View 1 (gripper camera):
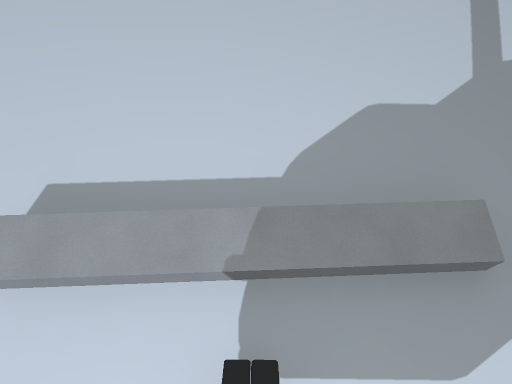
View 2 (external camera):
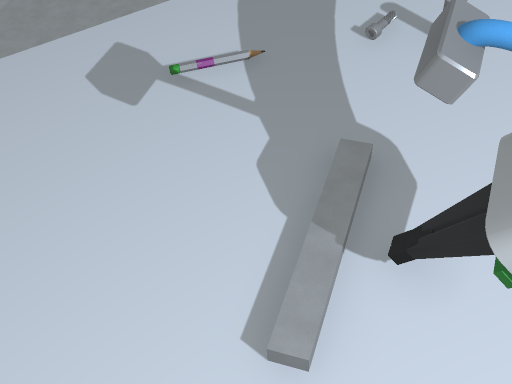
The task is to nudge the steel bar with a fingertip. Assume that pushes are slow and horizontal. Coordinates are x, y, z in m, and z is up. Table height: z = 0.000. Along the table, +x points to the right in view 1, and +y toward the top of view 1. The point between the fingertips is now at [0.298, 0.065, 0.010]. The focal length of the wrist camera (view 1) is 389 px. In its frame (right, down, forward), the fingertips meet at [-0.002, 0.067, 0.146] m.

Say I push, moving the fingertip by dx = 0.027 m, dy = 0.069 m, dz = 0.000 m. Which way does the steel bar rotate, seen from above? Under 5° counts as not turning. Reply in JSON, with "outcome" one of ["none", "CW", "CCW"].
{"outcome": "CCW"}
